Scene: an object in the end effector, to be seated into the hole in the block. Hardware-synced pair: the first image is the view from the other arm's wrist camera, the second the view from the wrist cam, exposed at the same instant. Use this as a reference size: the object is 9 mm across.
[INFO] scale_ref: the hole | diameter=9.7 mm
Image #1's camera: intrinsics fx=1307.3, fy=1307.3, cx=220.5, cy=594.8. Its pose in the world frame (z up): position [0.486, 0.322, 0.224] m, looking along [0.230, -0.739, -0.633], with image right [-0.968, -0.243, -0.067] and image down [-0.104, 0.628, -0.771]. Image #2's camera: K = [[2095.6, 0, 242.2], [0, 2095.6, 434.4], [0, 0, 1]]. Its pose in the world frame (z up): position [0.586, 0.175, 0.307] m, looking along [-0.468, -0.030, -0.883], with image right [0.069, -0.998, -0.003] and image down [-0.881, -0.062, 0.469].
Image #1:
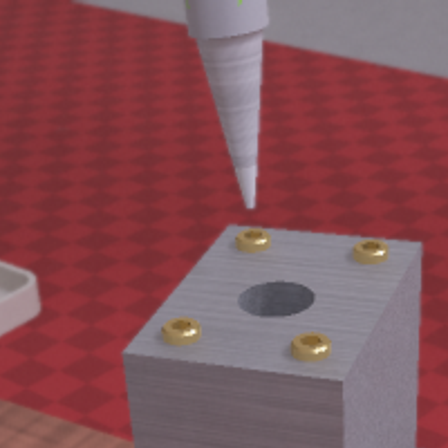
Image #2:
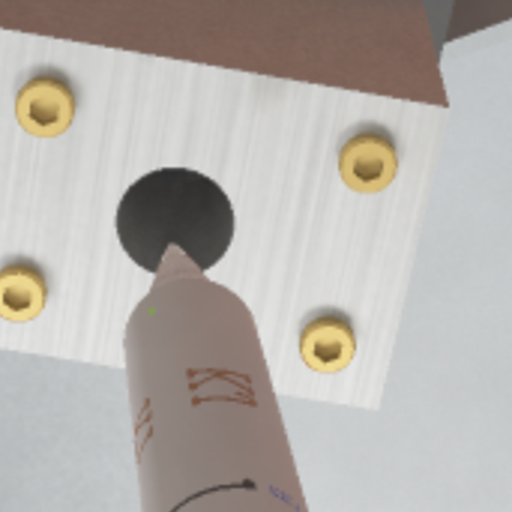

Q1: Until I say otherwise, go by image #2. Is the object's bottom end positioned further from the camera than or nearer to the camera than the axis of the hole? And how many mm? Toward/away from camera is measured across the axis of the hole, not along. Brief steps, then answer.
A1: Image #2: leading end at (172, 249), hole at (175, 223)
Image #1: leading end at (250, 207), hole at (276, 299)
Let g be the gap along the axis, d the offset away from image #2's camera, and s the offset to the right in image #2
s ≈ 0.0 mm
In image #2 it looks 2.0 mm out along the axis: 0.38 g + 0.93 d = 2.0
In image #1 it looks 10.9 mm out along the axis: 0.89 g - 0.11 d + 0.43 s = 10.9
Solving: g = 11.9 mm, d = -2.7 mm
Final answer: Nearer, 2.7 mm
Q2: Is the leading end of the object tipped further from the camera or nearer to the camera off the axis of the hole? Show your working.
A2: Leading end at (172, 249)
30 mm back along its center line: (201, 398)
If it were straight, that would be at (157, 435)
The difference has a component of 39.4 px nearer to the camera
At about 14.14 px/mm, that's 39.4 / 14.14 = 2.8 mm
Its rear end leans asin(2.8 / 30) = 5° that way, so its leading end points further from the camera
Final answer: Further
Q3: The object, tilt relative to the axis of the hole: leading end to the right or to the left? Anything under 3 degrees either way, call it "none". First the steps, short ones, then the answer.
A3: Leading end at (172, 249)
30 mm back along its center line: (201, 398)
If it were straight, that would be at (157, 435)
The difference has a component of 41.1 px to the right
At about 15.95 px/mm, that's 41.1 / 15.95 = 2.6 mm
Its rear end leans asin(2.6 / 30) = 5° that way, so its leading end points to the left
Final answer: Left
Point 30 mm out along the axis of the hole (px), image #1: (265, 50)
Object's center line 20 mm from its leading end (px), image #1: (228, 29)
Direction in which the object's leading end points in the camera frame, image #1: [0.13, 0.83, 0.54]
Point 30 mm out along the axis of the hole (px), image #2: (161, 389)
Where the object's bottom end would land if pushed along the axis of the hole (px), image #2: (177, 192)
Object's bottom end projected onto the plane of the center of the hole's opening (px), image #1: (255, 297)
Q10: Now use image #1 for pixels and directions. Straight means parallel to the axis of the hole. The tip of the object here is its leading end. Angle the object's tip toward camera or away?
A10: away
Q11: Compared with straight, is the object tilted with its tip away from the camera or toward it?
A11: It's tilted with its tip toward the camera.
